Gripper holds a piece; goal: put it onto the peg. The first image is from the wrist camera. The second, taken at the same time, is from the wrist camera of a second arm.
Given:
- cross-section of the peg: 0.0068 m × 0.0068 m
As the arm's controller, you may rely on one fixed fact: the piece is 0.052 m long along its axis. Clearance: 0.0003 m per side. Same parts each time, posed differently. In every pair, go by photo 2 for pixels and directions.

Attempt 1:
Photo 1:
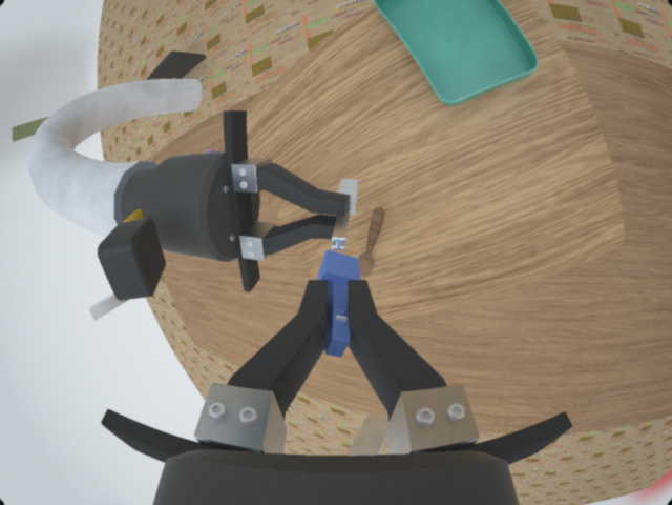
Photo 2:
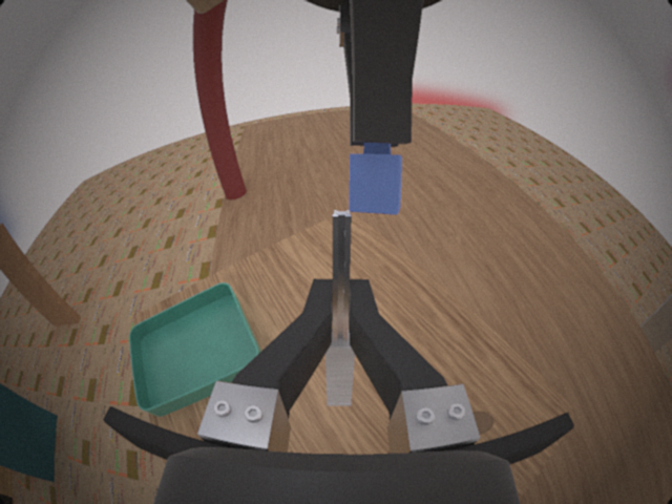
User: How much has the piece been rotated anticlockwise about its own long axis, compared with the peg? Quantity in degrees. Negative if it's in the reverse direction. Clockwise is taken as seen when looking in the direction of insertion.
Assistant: -16
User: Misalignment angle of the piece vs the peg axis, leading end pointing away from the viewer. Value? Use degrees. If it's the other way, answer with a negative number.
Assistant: -5

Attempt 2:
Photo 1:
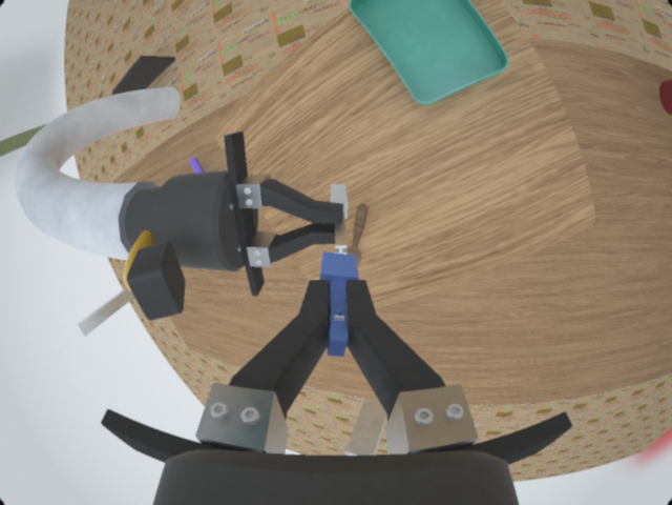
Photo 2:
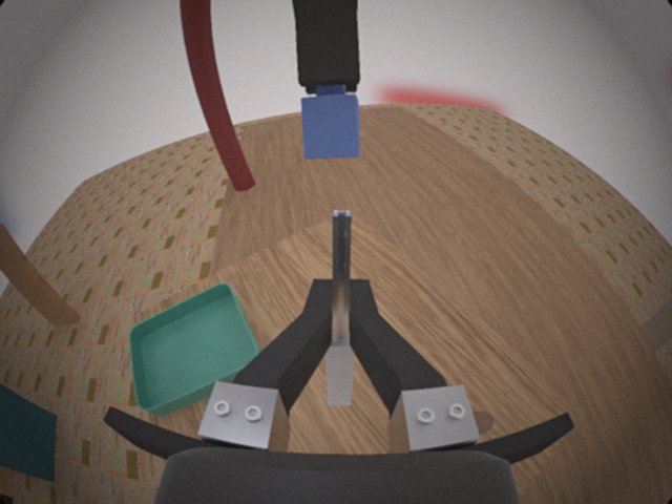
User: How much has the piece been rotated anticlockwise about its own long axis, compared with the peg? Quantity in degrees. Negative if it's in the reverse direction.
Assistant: -7
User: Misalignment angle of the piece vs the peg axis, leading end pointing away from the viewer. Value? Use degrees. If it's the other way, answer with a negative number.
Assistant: 1

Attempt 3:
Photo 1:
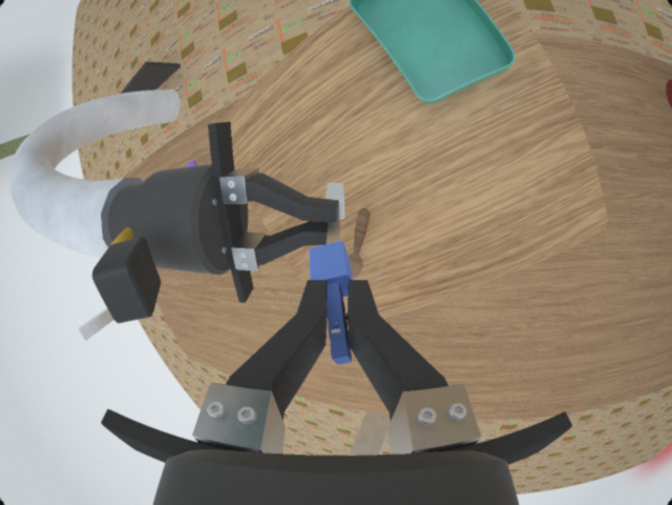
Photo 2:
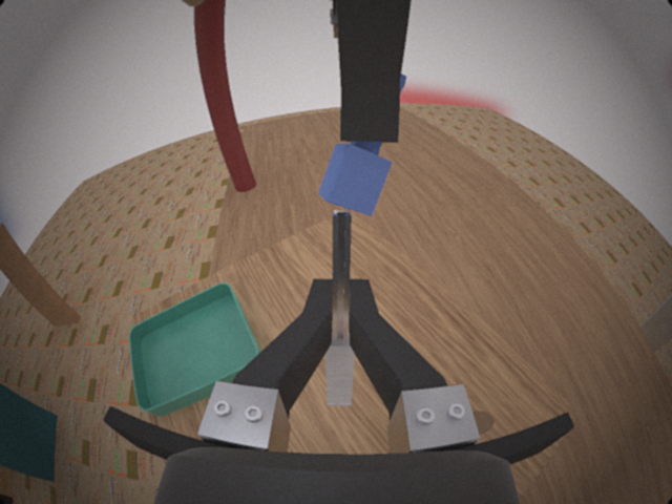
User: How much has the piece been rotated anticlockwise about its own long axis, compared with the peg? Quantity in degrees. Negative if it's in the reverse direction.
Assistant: 15
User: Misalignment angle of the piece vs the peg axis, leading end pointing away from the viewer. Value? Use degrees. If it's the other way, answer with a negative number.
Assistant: -7

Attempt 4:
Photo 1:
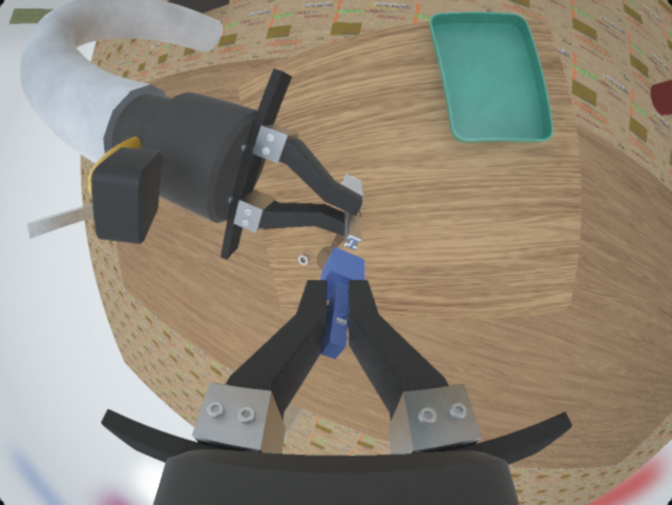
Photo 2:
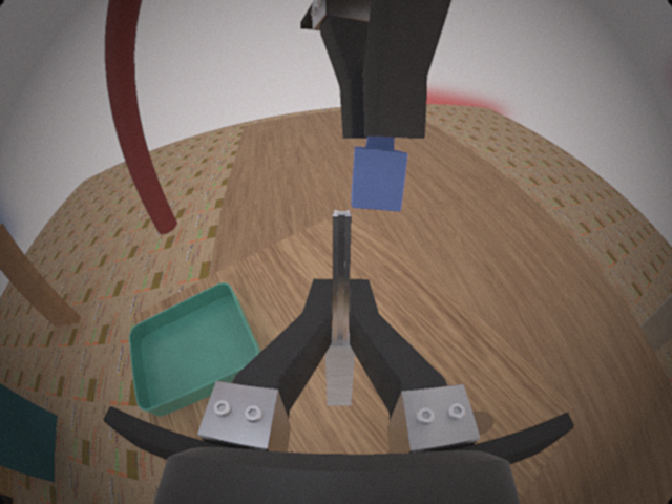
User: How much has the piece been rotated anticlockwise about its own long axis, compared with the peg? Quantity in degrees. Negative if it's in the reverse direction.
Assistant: -1
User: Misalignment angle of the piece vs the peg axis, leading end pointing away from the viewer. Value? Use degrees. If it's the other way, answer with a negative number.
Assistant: 2

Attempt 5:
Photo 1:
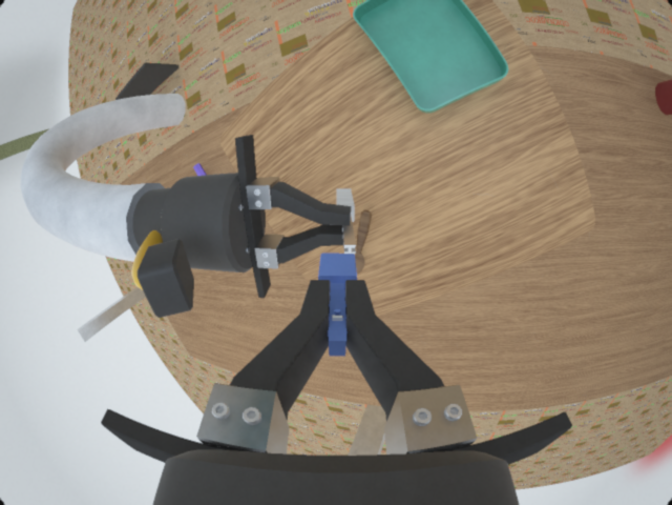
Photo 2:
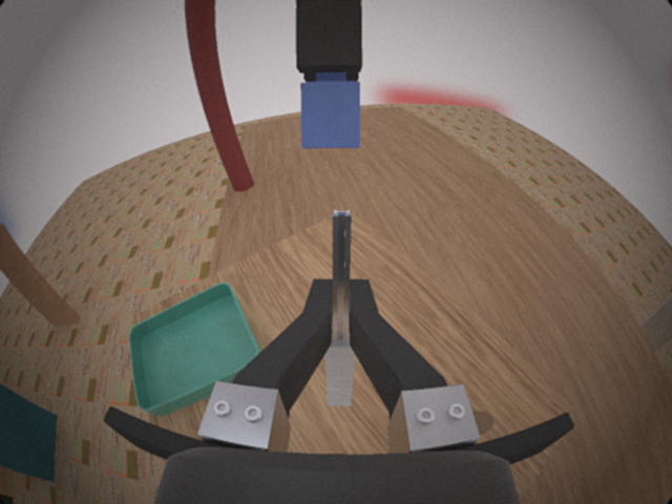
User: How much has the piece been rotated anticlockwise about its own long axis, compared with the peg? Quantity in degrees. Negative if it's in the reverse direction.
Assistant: 0
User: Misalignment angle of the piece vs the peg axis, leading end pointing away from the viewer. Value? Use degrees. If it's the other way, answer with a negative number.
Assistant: 1

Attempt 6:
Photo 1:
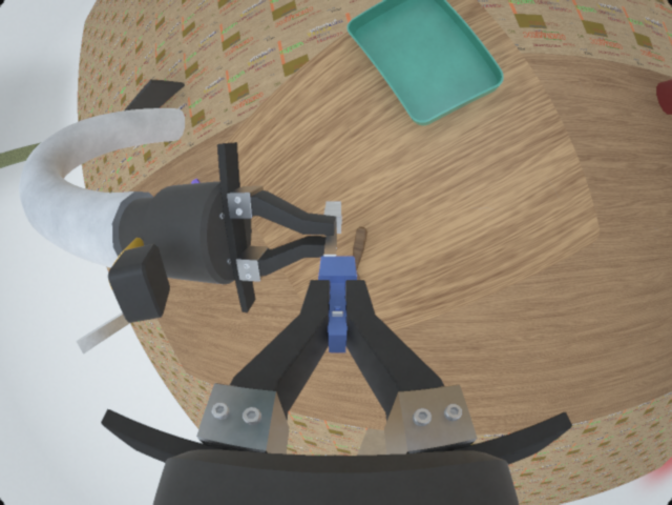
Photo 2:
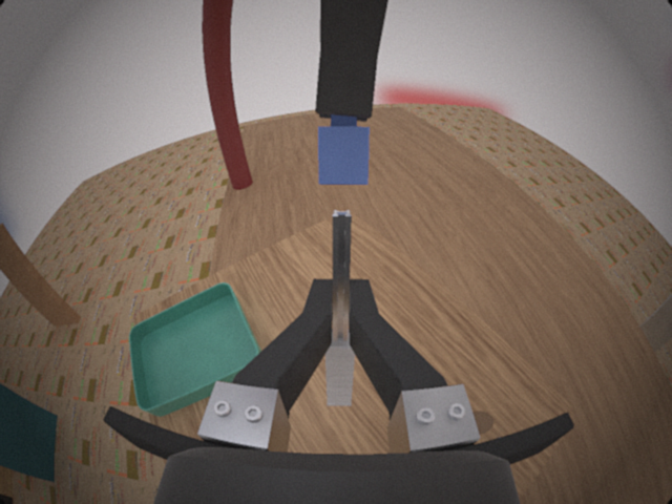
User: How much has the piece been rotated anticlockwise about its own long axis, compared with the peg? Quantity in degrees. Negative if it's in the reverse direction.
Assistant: 0
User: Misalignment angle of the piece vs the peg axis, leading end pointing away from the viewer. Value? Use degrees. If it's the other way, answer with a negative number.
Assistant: 0
